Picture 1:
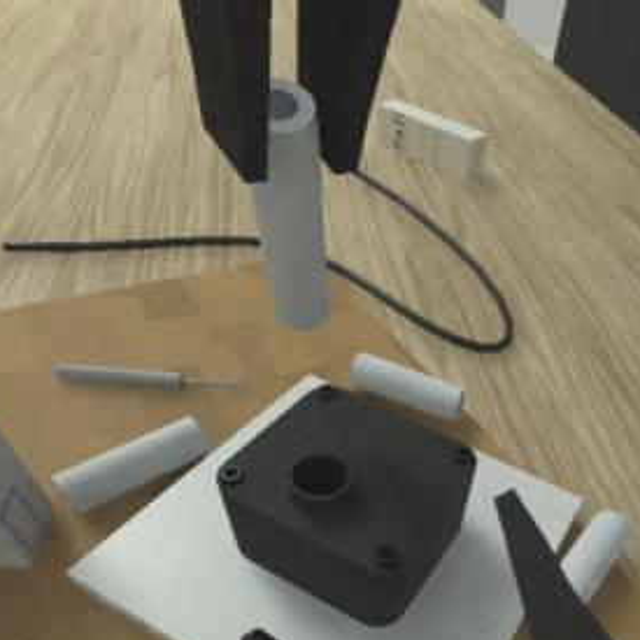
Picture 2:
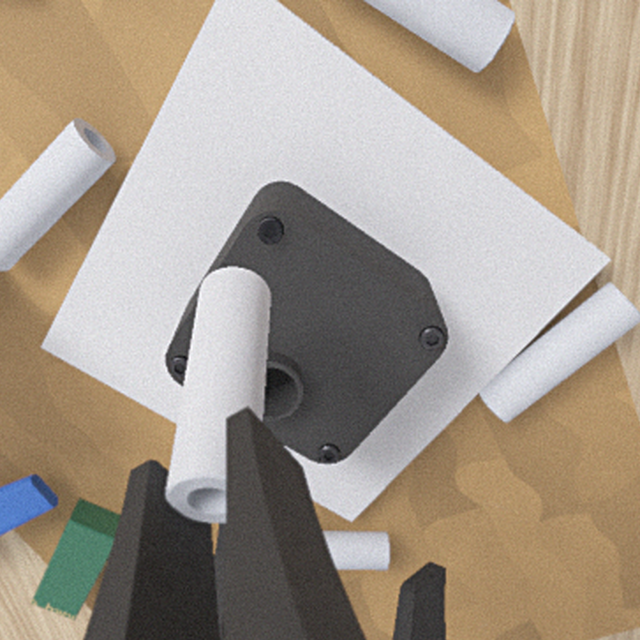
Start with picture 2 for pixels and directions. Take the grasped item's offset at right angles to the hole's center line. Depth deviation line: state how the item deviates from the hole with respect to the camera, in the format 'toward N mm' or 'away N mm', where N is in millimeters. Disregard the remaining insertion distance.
toward 34.7 mm
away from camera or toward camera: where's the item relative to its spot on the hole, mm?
toward camera, 34.7 mm
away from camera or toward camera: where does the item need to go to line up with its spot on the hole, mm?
away from camera, 34.7 mm
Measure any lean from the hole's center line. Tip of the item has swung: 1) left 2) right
1
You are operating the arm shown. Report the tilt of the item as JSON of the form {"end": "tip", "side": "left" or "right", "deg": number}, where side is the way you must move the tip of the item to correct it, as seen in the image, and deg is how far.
{"end": "tip", "side": "right", "deg": 4}
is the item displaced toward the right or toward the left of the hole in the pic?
toward the left
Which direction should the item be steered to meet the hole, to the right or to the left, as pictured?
It should be steered to the right.
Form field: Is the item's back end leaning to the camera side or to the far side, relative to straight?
The back end leans 18° to the far side.
